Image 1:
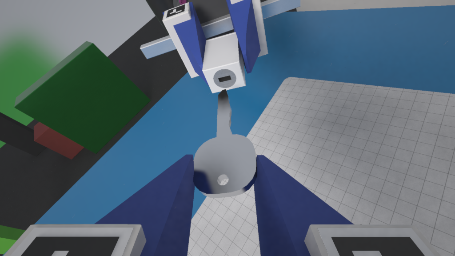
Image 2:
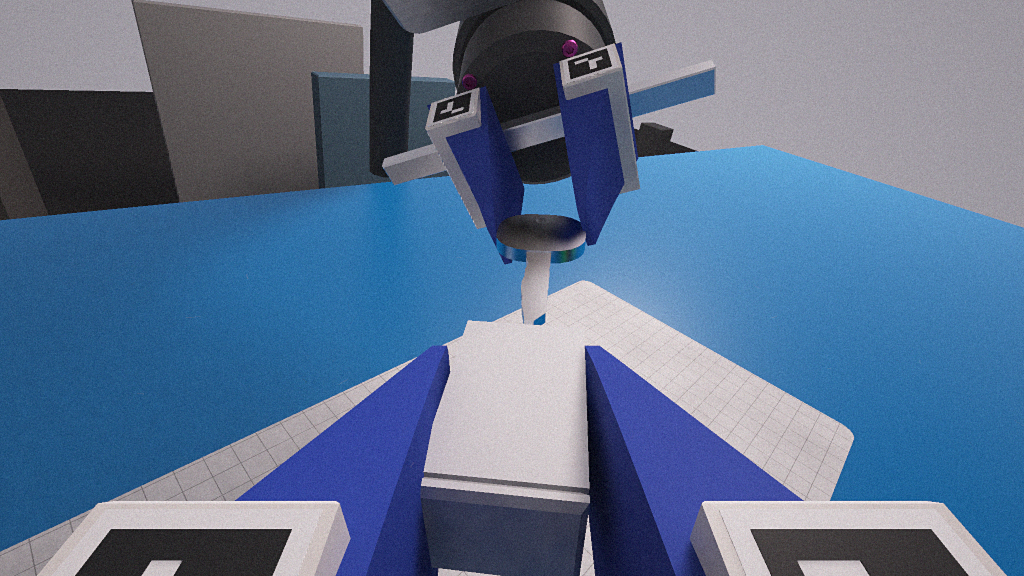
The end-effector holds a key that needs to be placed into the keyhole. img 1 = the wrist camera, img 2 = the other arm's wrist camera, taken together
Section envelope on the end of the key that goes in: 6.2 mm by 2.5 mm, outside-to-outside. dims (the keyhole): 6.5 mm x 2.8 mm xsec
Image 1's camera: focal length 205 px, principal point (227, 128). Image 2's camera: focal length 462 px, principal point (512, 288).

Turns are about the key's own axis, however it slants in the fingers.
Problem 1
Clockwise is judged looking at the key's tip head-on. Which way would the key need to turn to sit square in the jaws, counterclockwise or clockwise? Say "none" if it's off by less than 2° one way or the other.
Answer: counterclockwise
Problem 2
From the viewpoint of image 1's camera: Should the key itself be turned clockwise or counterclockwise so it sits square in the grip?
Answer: clockwise
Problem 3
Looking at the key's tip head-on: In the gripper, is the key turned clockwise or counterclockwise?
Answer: clockwise
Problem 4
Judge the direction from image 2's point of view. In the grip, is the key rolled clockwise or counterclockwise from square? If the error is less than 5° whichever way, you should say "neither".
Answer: clockwise
